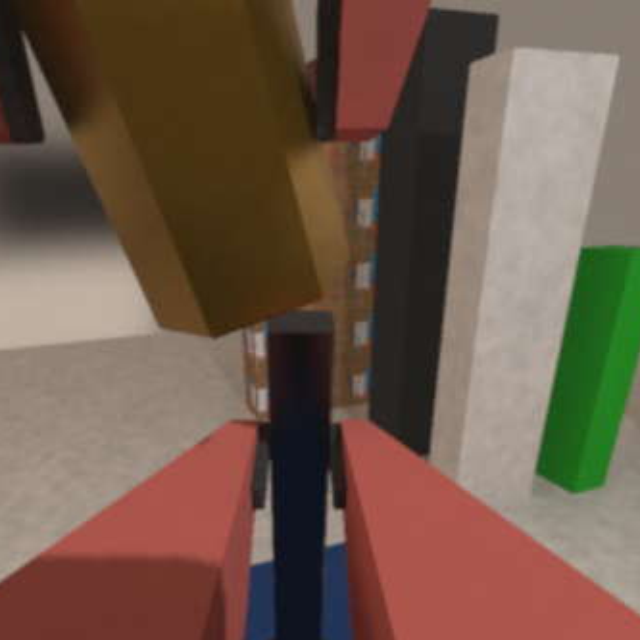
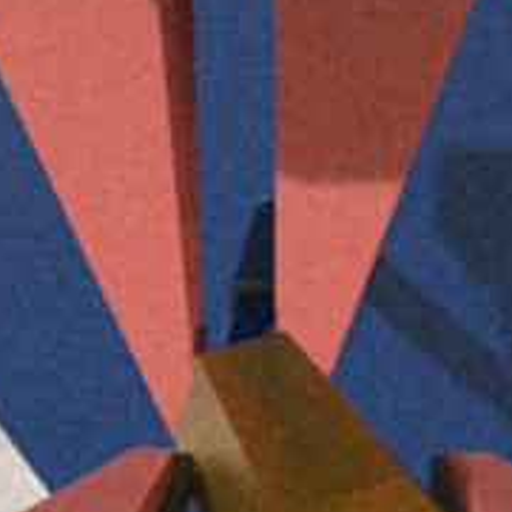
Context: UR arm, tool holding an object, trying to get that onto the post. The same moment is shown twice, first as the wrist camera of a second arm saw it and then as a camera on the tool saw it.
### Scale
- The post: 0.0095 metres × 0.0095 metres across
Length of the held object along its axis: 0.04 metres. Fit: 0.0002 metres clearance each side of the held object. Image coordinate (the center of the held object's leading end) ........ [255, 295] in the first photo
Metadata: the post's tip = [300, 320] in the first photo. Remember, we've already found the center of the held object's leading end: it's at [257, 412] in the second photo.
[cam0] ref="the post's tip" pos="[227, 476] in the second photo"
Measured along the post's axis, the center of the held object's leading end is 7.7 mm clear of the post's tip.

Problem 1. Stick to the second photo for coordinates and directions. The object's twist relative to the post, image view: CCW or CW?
CCW
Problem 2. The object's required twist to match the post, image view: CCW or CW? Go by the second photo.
CW
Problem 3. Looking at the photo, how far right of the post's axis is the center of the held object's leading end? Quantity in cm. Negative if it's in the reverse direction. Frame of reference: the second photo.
0.3
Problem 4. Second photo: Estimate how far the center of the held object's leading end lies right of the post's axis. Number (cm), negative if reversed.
0.3
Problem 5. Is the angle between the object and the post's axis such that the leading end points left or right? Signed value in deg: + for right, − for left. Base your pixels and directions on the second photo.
-16
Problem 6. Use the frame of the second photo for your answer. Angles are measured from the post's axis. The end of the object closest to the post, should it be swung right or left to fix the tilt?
It should be swung right.
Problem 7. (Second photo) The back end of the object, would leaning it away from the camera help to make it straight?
Yes
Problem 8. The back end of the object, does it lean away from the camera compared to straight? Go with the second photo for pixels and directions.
No
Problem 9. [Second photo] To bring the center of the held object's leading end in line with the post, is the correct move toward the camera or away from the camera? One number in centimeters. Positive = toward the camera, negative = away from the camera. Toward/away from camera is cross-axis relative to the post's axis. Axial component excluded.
-1.5
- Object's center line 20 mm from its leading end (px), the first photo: [184, 86]
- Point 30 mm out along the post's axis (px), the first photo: [302, 56]
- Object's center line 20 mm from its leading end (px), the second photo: [298, 484]
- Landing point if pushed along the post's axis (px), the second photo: [261, 388]
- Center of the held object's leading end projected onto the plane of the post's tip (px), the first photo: [257, 359]
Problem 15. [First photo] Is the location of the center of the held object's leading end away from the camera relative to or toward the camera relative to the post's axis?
Toward
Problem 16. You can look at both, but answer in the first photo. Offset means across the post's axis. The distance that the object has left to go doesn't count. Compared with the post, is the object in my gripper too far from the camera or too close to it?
It's too close to the camera.
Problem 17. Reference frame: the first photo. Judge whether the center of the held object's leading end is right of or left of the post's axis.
Left
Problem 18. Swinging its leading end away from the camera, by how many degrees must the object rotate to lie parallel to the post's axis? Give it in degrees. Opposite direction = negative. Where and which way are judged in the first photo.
-1
